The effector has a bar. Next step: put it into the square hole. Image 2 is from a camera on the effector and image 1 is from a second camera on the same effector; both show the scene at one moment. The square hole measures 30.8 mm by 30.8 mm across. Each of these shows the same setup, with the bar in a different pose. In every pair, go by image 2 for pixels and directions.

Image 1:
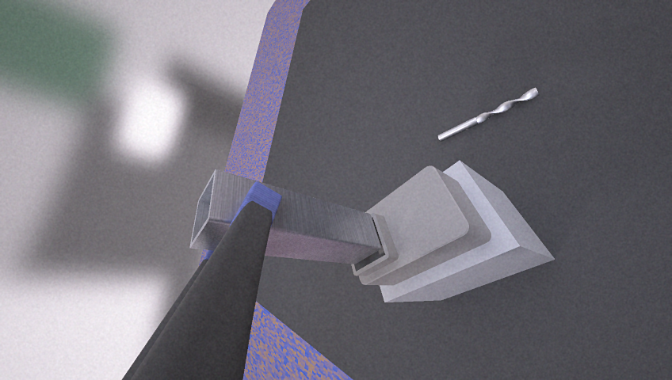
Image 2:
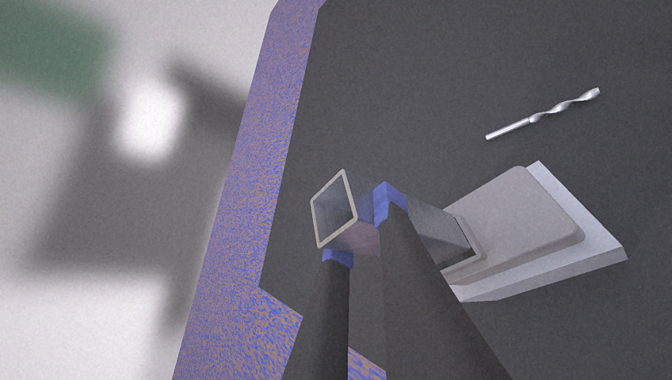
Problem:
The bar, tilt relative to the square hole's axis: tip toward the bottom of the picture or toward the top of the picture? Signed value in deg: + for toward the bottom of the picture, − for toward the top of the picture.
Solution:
0

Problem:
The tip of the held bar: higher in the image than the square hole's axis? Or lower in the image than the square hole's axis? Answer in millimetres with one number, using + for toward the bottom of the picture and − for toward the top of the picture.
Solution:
-3.3

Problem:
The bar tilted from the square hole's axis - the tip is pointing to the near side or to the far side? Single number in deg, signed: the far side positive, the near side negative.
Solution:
0

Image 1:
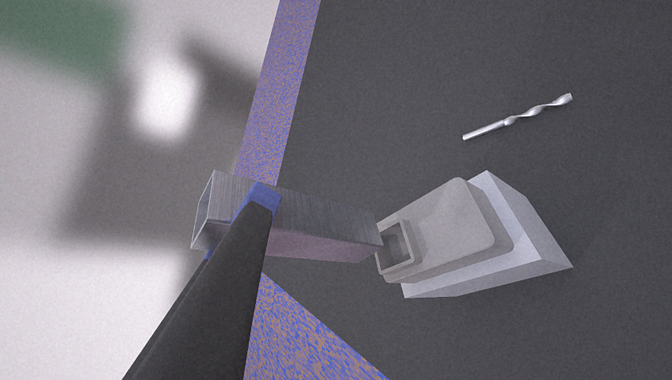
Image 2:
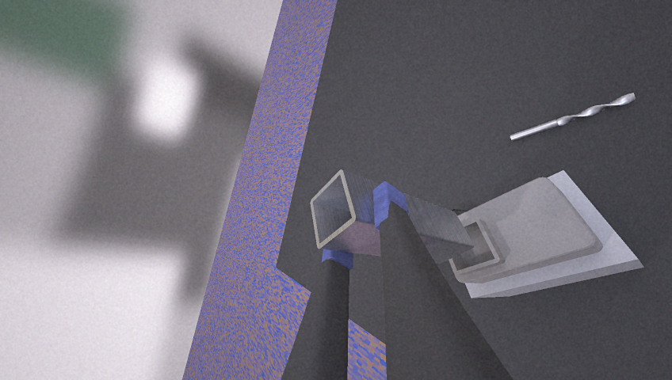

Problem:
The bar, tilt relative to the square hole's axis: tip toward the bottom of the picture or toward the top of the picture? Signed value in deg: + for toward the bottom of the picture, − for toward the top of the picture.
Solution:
0

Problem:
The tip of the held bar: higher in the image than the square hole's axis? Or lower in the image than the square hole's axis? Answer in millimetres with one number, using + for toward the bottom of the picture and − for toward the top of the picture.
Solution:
-3.3

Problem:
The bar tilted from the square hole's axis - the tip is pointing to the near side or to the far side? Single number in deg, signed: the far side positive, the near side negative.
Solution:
0

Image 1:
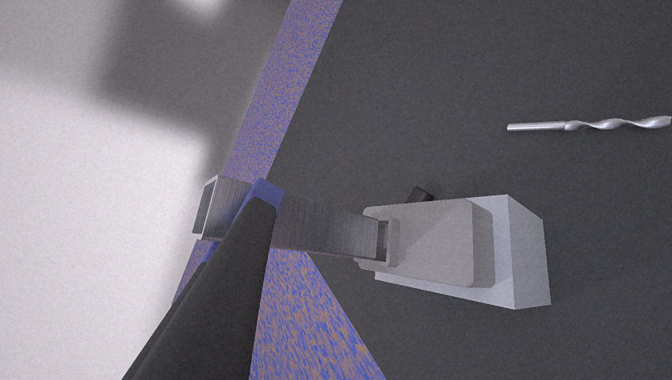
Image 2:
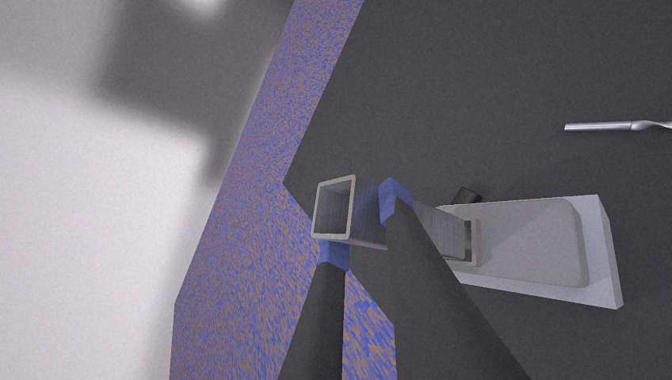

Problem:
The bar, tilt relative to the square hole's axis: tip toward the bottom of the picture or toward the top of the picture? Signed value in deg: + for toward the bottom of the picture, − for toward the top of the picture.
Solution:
0

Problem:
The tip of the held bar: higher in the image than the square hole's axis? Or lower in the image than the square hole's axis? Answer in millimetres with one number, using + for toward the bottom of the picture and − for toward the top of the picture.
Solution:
0.2

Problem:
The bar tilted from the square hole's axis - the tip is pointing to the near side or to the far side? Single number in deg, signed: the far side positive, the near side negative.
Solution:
0

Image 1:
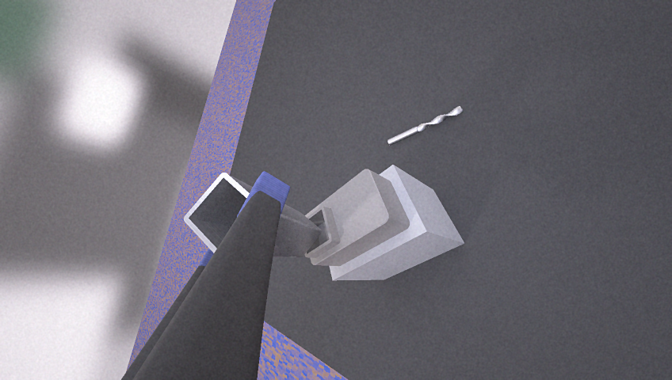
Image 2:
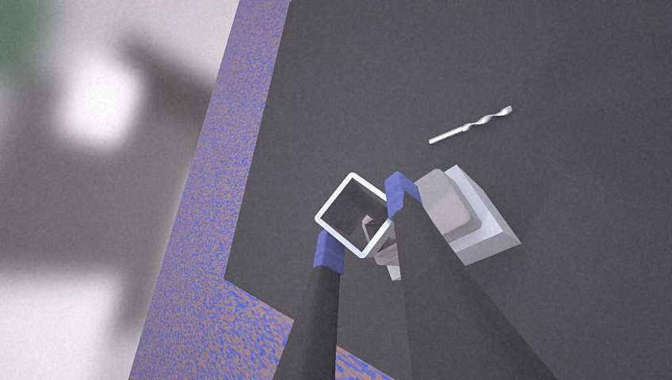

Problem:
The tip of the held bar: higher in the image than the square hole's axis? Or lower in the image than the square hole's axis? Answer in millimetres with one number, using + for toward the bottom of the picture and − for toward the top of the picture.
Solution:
4.7

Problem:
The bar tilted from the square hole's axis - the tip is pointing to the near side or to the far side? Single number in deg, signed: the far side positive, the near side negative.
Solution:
32

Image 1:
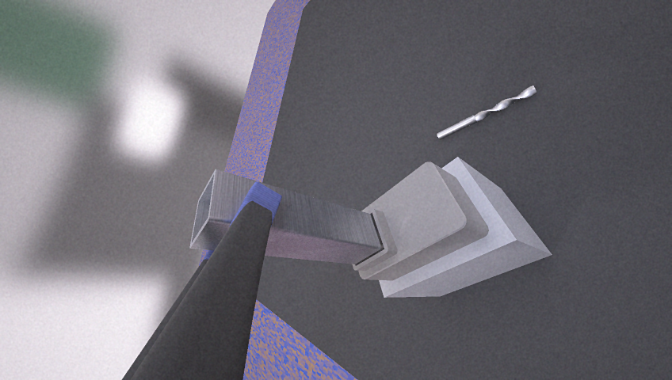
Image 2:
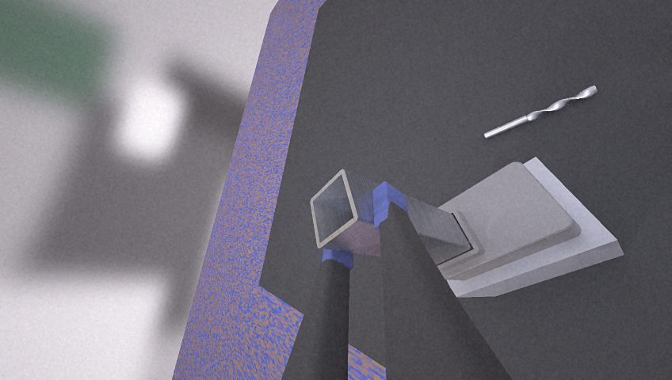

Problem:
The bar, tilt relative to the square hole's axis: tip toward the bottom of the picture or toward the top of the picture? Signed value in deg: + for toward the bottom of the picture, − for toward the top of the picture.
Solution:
0

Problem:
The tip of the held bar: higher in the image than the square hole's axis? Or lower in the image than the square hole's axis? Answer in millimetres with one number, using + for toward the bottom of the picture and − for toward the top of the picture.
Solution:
0.0

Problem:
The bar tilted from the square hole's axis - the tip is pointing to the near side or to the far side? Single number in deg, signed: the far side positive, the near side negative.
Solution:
0
